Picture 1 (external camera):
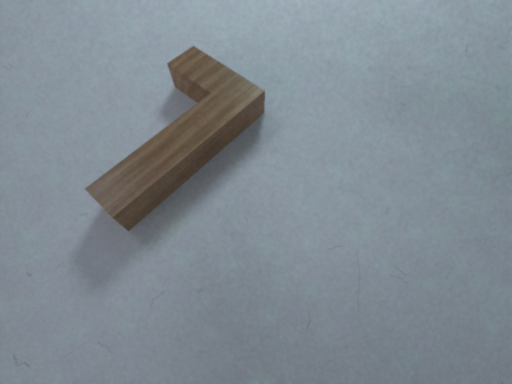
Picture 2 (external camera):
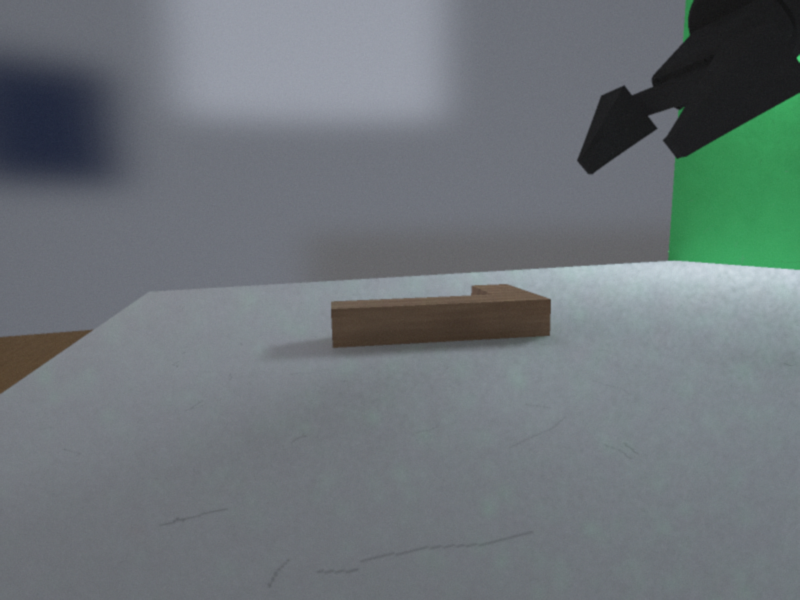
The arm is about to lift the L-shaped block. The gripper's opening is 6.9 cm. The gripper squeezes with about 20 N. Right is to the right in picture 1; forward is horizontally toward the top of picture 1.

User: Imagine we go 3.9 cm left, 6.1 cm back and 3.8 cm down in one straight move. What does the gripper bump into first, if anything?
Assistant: Nothing
